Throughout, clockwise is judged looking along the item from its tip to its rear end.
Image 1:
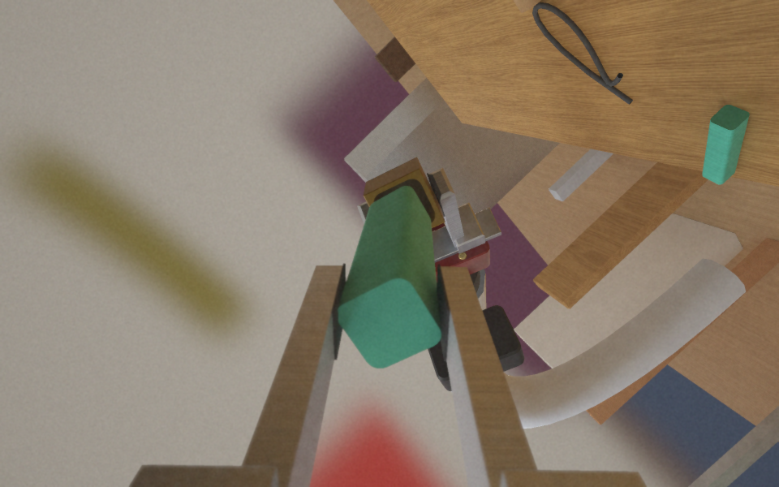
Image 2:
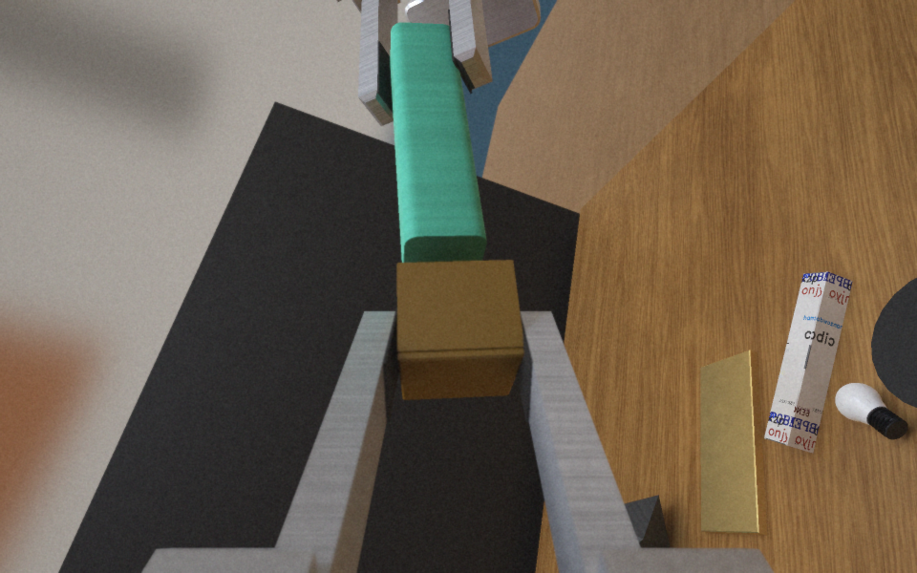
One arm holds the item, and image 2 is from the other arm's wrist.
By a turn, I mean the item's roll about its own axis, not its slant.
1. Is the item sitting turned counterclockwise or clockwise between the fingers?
clockwise
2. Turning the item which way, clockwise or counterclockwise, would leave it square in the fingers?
counterclockwise
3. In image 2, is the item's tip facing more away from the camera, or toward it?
toward
